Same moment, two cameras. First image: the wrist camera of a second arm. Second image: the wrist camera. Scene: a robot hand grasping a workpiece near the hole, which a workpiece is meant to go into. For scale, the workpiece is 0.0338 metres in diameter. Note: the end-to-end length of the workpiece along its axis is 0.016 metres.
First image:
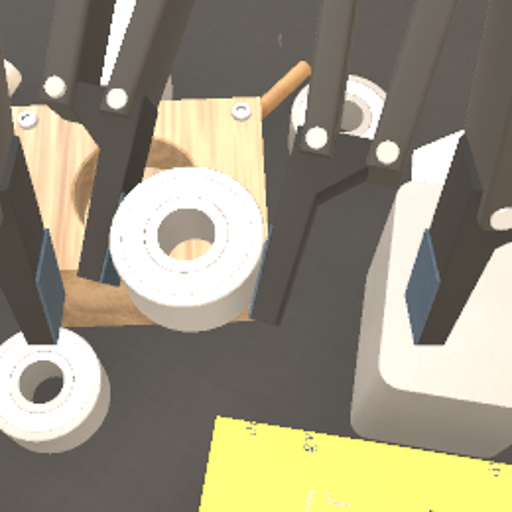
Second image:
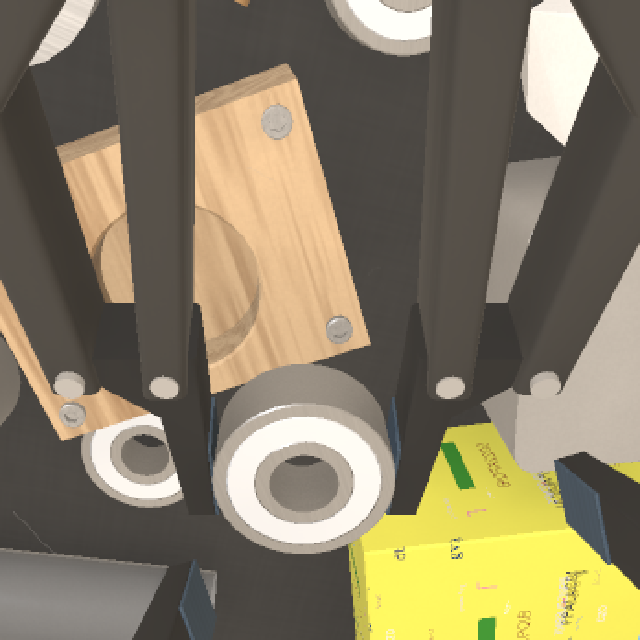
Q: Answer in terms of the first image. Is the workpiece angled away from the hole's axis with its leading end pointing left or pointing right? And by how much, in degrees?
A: 3° right

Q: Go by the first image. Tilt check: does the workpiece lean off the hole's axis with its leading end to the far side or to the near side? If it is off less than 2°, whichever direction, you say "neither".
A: neither

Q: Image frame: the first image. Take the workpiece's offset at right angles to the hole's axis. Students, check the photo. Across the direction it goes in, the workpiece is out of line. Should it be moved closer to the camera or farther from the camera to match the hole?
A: Farther

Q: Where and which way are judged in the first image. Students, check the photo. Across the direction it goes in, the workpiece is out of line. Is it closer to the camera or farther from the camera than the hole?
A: Closer
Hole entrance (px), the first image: (136, 189)
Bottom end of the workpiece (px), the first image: (194, 263)
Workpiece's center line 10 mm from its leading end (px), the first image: (189, 245)
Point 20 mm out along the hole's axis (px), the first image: (126, 146)
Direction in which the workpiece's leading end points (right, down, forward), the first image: [0.08, 0.36, 0.93]
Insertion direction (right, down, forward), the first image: [0.03, 0.39, 0.92]
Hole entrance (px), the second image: (175, 292)
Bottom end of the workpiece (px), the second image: (302, 439)
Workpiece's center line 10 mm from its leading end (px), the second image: (303, 467)
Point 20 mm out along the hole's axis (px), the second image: (166, 329)
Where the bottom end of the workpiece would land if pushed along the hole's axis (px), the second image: (297, 401)
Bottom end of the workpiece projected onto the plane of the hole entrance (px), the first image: (198, 293)
